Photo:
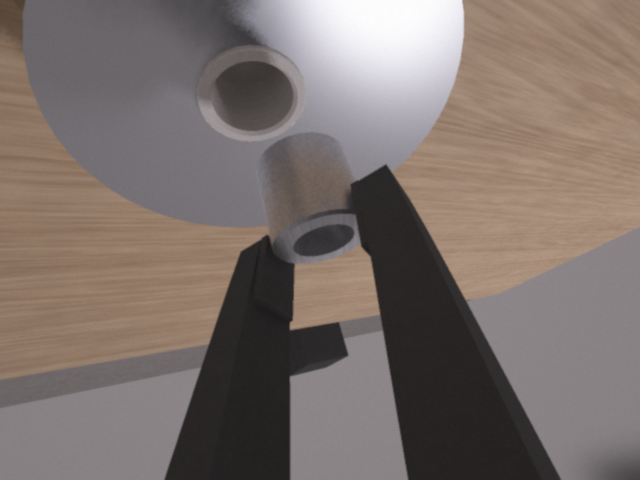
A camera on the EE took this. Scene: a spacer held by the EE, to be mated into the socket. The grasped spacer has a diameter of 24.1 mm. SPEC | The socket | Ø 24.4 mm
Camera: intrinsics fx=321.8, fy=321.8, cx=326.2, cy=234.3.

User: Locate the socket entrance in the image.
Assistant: (254, 102)
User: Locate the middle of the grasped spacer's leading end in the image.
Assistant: (301, 167)
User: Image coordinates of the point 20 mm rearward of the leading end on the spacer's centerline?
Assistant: (321, 231)
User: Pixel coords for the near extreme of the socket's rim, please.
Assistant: (242, 64)
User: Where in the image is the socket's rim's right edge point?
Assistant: (293, 92)
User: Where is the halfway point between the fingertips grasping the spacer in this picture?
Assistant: (319, 223)
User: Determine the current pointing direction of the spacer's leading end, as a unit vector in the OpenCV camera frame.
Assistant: [-0.27, -0.85, 0.45]
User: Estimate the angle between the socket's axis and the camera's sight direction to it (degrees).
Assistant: 39°
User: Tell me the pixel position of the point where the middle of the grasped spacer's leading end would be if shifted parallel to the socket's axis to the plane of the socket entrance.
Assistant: (280, 98)
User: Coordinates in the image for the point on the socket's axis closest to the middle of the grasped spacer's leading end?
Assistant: (271, 172)
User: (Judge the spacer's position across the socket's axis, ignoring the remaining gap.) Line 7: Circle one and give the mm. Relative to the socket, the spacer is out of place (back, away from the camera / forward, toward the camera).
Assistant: Back, away from the camera, 0.9 mm
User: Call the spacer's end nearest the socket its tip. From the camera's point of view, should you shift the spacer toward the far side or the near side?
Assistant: The near side
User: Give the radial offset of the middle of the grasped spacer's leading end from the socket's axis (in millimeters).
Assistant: 7.9 mm
